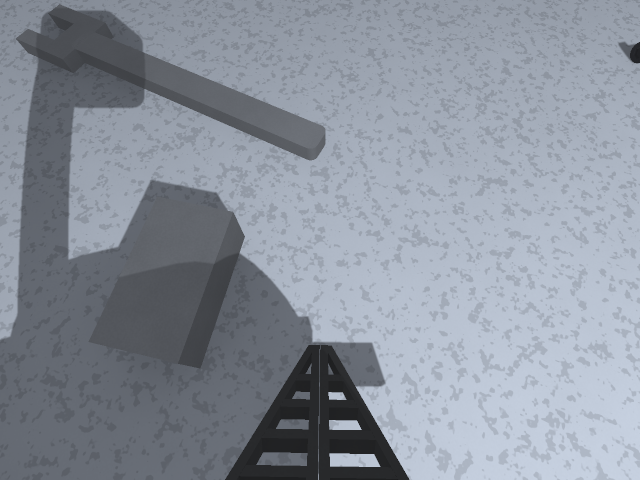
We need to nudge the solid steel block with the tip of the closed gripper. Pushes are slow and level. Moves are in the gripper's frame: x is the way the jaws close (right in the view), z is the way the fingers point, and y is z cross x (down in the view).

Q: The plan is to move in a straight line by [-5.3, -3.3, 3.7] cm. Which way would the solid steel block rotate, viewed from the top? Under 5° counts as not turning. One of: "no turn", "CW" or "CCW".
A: CCW
